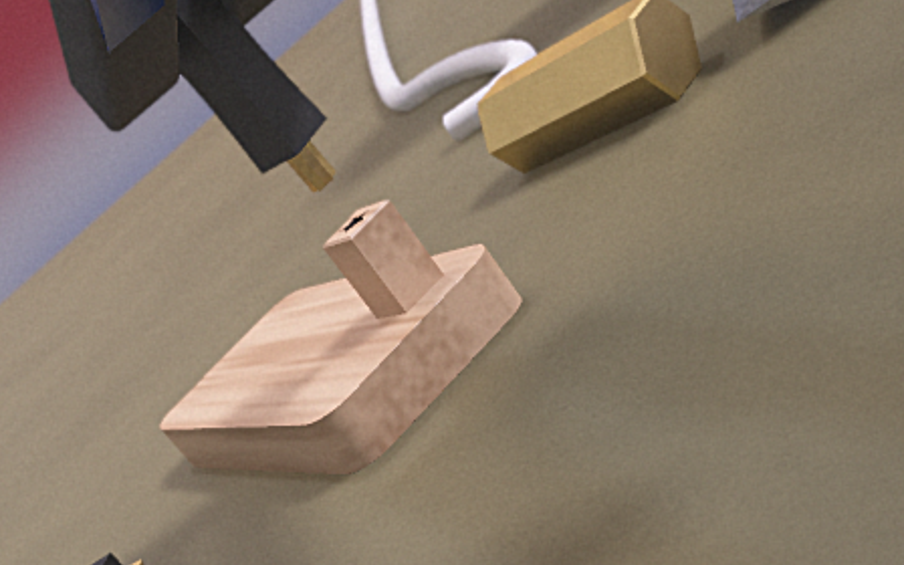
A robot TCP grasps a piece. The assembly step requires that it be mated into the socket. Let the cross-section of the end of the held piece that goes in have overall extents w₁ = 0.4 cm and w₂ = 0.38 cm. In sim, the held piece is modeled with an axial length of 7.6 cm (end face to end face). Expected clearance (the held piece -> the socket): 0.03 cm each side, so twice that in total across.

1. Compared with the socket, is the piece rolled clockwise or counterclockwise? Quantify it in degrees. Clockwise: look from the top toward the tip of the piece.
Can't tell exactly from this view: somewhere between 20° clockwise and 10° counterclockwise. I'd look again from closer, or from another side.
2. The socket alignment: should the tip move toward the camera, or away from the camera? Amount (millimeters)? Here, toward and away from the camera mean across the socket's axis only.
4.6 mm away
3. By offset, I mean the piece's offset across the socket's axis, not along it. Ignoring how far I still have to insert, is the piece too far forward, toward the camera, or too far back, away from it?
It's too far forward.
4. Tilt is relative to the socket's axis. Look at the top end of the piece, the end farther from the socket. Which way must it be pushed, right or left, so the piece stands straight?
Right
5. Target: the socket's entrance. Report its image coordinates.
(354, 222)
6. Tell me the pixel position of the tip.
(325, 183)
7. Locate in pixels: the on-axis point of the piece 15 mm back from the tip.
(248, 93)
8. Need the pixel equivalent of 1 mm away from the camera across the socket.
1.5
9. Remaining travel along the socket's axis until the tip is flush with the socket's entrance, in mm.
7.3 mm
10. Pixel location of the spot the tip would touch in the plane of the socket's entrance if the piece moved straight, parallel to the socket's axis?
(358, 227)
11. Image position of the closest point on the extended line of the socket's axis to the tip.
(321, 179)
